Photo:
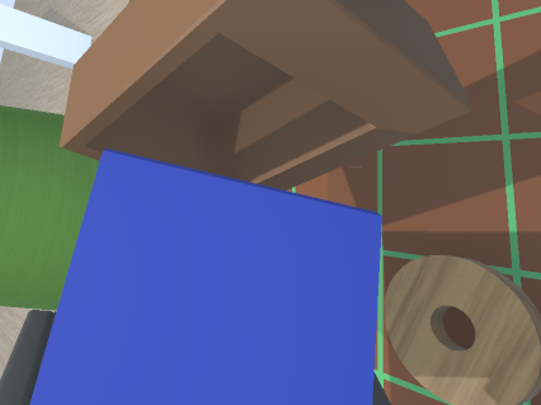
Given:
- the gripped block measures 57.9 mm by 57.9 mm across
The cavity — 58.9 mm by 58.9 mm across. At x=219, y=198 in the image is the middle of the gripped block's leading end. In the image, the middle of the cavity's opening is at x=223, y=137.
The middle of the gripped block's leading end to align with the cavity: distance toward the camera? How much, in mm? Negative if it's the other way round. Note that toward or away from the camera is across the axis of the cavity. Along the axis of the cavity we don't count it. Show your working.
Leading end at x=219, y=198, cavity at x=223, y=137
Gap along the axis ≈ 17.6 mm
Pushed straight in, it lands at x=215, y=142
Its miss has a component of 4.6 px away from the camera
Scale that way ≈ 1.81 px/mm
Offset = 4.6 / 1.81 = 2.5 mm
=> 2.5

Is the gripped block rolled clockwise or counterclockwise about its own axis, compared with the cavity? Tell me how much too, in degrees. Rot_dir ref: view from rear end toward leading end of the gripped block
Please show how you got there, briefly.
Across its leading end, its midline runs from x=118, y=173 to x=325, y=223
Matched to the cavity, that would run from x=133, y=165 to x=288, y=224
So it's rolled about 34° counterclockwise
=> Counterclockwise, 34°

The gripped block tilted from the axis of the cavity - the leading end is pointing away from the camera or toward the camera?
Toward

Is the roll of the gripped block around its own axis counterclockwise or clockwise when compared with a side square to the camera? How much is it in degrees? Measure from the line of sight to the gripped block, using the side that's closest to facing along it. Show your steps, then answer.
Across its leading end, its midline runs from x=118, y=173 to x=325, y=223
Square to the camera, that would run from x=120, y=176 to x=328, y=222
So it's rolled about 6° clockwise
=> Clockwise, 6°

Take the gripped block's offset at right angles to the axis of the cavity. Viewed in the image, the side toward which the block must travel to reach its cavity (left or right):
Right

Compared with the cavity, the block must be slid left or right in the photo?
Right

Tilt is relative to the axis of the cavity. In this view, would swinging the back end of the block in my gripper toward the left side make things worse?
Yes

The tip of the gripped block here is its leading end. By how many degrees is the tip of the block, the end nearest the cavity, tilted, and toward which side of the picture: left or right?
15° to the right
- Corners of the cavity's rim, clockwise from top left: x=84, y=146, x=218, y=32, x=376, y=127, x=226, y=198
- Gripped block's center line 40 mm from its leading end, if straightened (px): x=233, y=373
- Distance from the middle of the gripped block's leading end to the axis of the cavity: 3.6 mm
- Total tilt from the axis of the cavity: 21°
